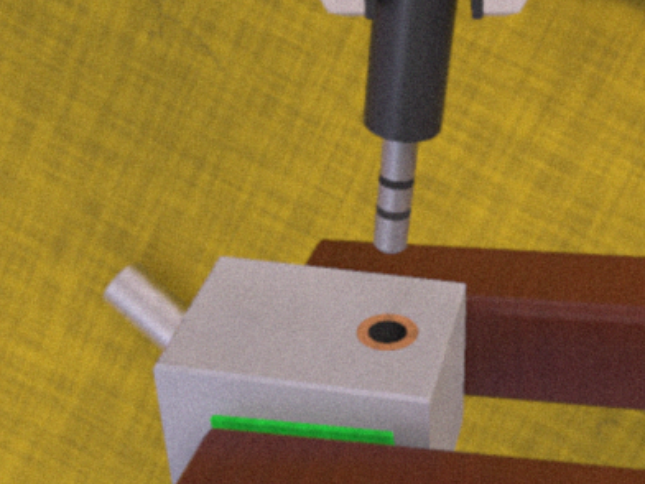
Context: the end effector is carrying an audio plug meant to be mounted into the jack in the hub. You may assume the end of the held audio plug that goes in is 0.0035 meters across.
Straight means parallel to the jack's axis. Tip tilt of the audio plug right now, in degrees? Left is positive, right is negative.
+6°
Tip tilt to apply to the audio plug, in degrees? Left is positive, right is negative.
-6°
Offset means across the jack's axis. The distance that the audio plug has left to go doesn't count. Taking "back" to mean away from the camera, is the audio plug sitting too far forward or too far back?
too far back
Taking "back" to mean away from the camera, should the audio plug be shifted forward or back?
forward
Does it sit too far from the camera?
Yes.
